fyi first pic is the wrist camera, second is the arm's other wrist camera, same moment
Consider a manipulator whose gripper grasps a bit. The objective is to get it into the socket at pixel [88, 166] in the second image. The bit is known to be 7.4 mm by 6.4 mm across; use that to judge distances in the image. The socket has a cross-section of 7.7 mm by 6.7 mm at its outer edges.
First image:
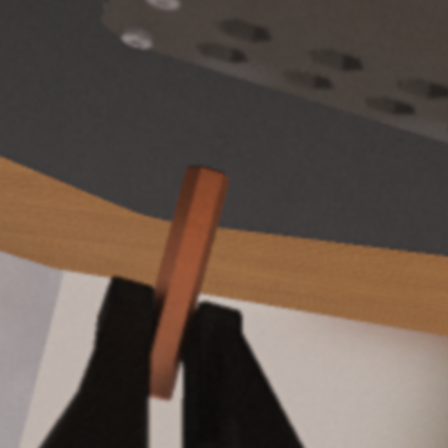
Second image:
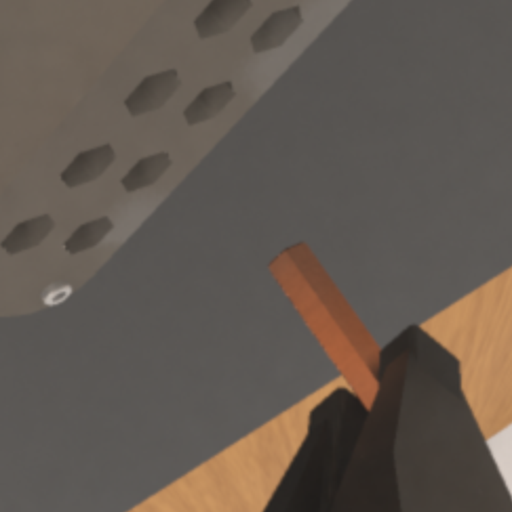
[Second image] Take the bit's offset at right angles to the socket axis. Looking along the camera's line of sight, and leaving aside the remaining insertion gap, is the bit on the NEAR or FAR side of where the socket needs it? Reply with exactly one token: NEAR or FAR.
FAR
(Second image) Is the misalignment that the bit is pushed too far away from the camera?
Yes
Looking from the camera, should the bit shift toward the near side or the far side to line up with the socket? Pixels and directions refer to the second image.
Near side
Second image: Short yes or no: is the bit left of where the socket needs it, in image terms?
No
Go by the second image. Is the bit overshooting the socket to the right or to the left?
right
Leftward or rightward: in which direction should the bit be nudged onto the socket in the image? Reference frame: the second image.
Leftward
